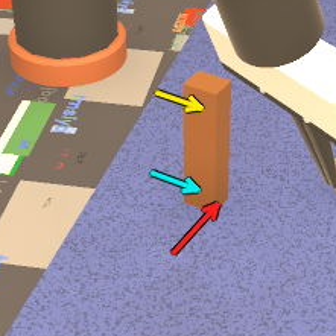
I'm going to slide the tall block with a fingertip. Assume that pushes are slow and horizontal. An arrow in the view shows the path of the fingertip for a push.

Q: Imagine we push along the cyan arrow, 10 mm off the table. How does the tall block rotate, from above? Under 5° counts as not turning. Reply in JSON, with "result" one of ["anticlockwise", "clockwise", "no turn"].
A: {"result": "anticlockwise"}
